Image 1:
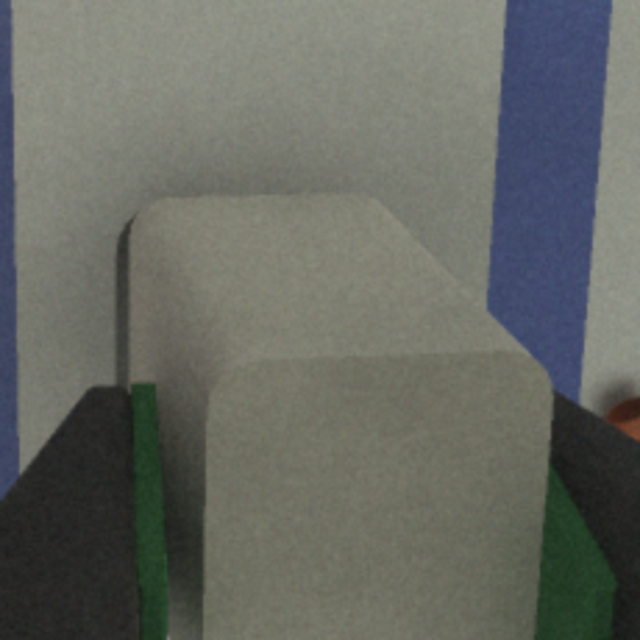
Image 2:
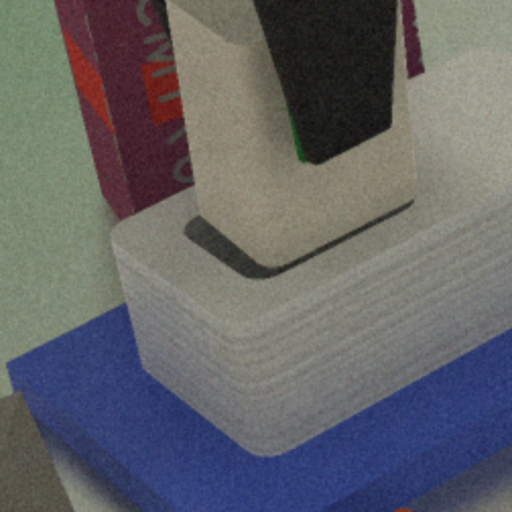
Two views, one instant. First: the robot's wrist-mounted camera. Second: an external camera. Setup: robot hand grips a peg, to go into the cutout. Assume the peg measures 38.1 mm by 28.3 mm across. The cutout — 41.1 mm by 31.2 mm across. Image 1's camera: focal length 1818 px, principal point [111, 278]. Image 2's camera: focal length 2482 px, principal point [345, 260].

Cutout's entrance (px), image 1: [257, 382]
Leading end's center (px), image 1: [257, 364]
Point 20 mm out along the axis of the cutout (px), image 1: [272, 452]
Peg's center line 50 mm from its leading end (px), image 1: [369, 566]
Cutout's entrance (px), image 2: [299, 213]
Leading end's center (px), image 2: [308, 200]
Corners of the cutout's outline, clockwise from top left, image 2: [173, 227], [337, 146], [426, 198], [257, 286]
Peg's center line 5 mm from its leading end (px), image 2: [305, 180]
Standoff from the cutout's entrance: 1.8 mm
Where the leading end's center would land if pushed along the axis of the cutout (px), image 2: [309, 207]
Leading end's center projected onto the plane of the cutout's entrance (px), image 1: [256, 359]
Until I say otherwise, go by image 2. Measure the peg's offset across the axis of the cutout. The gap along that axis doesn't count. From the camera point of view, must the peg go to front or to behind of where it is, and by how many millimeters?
To front, 1.4 mm
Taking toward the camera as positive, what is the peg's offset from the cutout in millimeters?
-1.4 mm
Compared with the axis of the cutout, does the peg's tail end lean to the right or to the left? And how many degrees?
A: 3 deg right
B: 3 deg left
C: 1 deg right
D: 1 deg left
A
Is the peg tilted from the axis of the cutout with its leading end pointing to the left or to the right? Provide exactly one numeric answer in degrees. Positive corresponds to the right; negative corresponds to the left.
-3
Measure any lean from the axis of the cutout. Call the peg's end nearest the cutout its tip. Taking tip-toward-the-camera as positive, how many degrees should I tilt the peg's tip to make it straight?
5 degrees
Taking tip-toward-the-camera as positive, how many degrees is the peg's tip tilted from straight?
-5 degrees
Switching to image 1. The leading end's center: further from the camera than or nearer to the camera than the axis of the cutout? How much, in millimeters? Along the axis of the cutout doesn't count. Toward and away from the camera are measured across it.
Nearer, 2.7 mm
